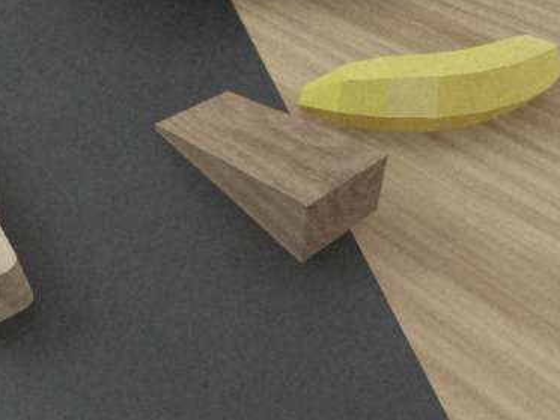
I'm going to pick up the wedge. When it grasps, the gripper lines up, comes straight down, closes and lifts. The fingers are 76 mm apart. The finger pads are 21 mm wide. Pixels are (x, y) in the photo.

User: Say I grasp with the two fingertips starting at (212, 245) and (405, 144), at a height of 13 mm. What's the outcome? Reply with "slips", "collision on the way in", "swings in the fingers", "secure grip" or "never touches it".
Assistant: secure grip
